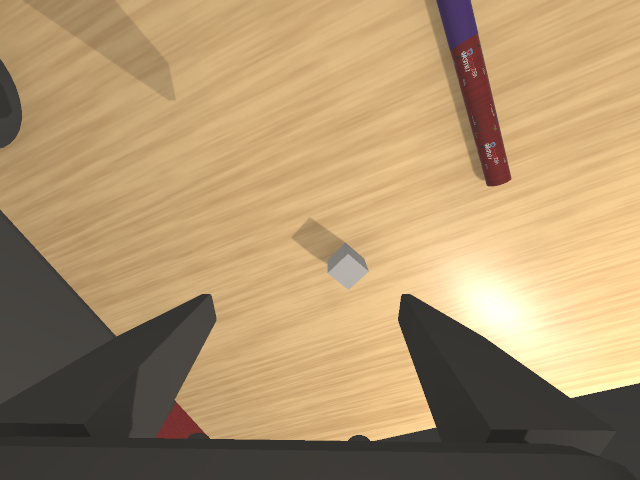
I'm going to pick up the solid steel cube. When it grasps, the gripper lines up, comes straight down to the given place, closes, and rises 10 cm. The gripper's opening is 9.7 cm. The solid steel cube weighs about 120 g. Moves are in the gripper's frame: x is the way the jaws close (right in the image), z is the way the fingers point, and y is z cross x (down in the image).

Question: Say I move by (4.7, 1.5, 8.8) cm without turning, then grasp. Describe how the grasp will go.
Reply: It's held firmly, and lifts cleanly.

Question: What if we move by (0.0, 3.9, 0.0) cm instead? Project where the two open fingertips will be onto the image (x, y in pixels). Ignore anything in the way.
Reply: (225, 361) and (391, 362)

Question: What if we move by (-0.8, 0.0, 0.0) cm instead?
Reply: (198, 306) and (383, 307)

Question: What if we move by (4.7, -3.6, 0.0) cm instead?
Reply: (300, 243) and (512, 242)

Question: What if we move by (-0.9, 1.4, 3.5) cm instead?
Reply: (227, 291) and (369, 291)
